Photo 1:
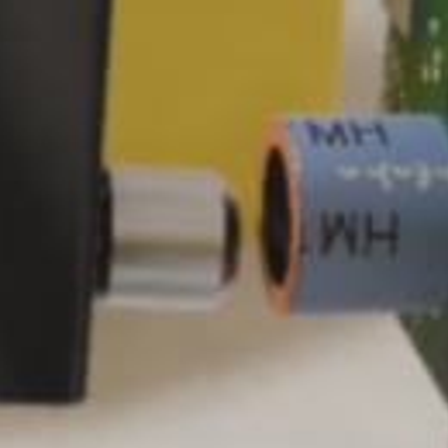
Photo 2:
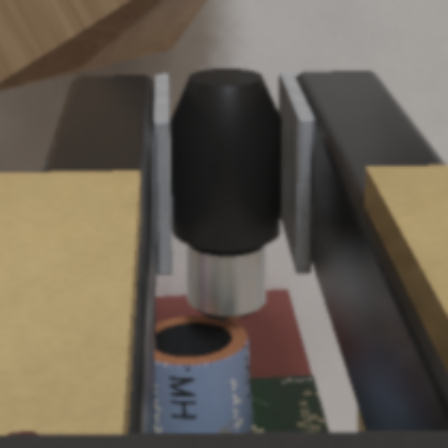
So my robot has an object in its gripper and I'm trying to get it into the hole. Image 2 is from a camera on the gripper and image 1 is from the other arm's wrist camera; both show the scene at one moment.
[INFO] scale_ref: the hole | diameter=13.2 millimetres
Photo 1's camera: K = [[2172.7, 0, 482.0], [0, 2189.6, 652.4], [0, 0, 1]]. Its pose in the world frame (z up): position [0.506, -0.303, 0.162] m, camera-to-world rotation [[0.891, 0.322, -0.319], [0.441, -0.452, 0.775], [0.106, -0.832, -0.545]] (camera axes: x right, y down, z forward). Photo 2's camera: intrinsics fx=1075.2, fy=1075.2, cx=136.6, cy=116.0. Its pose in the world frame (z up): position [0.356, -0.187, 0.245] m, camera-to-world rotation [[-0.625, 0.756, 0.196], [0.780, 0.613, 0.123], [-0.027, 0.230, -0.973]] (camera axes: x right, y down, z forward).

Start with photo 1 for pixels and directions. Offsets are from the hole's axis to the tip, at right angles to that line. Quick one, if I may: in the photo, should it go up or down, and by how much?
Up, 2.3 mm

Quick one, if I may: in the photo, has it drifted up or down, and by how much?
Down, 2.3 mm

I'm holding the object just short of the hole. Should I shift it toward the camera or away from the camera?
I should shift it toward the camera.

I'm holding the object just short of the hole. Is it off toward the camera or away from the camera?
It's off away from the camera.

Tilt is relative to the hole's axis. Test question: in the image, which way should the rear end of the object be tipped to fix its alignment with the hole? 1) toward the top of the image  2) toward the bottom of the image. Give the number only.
2

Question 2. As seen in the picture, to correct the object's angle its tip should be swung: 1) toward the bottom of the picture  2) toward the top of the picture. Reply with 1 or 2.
2
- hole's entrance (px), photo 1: [277, 216]
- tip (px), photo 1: [232, 242]
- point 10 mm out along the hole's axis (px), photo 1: [169, 218]
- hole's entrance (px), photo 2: [191, 339]
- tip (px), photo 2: [226, 308]
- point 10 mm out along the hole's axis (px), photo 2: [187, 281]
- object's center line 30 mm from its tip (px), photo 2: [225, 135]
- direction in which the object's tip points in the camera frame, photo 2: [0.03, 0.96, 0.28]
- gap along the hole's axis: 2.8 mm
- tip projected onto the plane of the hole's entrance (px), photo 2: [227, 324]
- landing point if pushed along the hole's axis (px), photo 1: [260, 241]

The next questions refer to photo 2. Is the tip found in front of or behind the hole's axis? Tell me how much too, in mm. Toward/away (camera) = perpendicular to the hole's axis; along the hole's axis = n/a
behind, 5.1 mm
